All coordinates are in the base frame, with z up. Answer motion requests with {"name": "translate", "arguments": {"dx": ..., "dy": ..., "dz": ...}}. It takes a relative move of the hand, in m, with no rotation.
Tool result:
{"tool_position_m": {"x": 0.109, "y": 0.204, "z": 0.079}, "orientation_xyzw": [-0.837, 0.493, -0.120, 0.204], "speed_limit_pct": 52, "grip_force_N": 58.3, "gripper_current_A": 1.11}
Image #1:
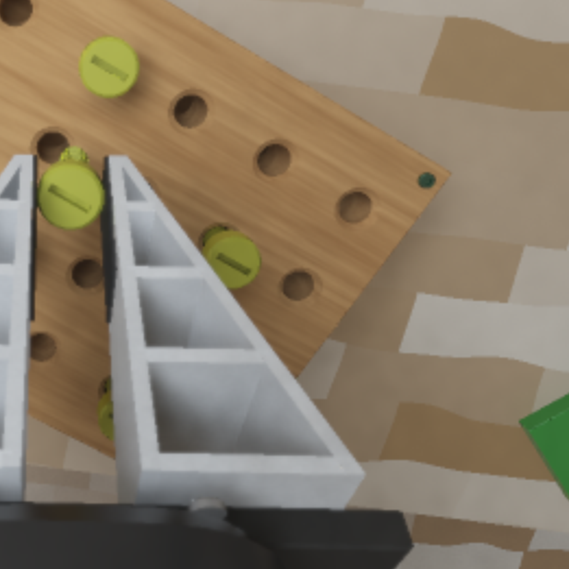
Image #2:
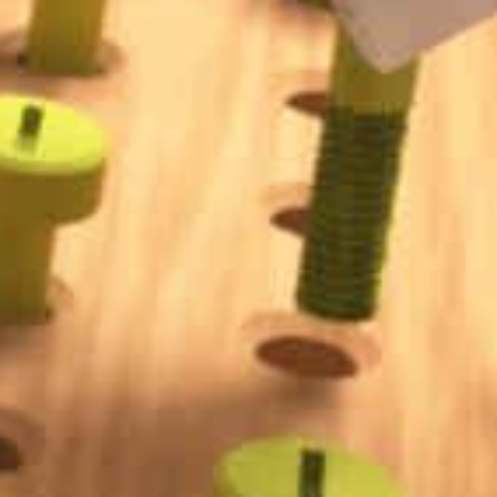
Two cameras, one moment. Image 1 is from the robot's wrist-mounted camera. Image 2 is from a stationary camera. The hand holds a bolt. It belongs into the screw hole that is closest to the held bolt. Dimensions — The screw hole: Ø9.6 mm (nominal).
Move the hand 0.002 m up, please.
{"name": "translate", "arguments": {"dx": 0.000, "dy": 0.000, "dz": 0.002}}
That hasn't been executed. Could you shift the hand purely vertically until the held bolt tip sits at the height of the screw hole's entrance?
{"name": "translate", "arguments": {"dx": 0.000, "dy": 0.000, "dz": -0.007}}
